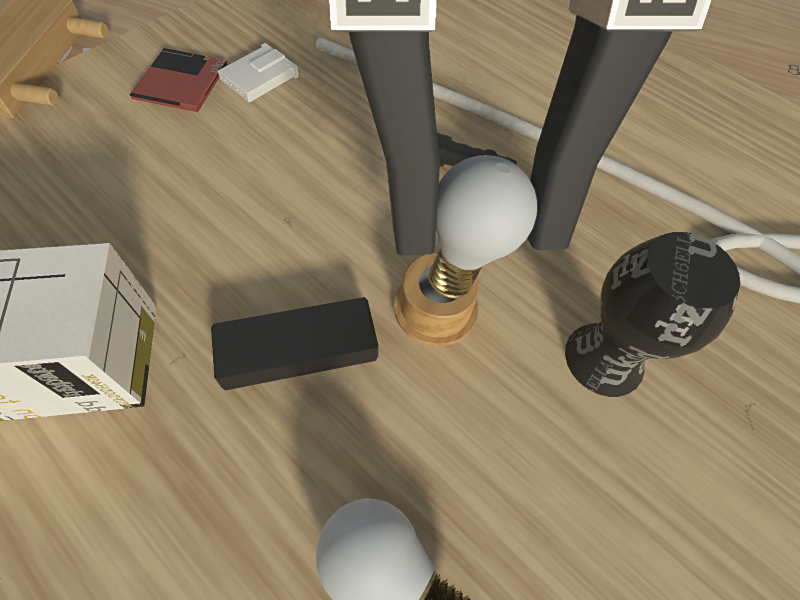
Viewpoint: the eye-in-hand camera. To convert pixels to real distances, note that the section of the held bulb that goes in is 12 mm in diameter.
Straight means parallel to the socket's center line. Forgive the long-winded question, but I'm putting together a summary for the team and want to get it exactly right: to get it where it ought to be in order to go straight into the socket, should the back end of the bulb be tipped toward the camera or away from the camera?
Toward
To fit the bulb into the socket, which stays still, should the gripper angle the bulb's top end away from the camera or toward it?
Angle the top end 11 degrees toward the camera.
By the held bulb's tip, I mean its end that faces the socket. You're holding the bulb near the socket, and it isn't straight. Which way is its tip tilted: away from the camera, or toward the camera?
toward
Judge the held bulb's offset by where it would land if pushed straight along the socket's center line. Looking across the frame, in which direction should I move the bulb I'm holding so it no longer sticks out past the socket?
To the left.
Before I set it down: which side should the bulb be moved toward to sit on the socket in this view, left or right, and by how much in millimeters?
Left, 2.0 millimeters
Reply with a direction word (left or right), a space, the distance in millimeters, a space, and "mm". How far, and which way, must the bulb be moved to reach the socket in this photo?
left 2.0 mm
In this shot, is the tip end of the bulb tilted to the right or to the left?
It's tilted to the left.
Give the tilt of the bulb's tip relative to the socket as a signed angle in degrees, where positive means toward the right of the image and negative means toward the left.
-8°
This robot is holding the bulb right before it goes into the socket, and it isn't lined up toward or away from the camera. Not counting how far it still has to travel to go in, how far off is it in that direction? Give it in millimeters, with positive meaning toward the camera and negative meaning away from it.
+6.7 mm
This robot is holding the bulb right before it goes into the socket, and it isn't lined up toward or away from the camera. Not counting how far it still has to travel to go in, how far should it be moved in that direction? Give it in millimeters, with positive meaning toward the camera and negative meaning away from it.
-6.7 mm
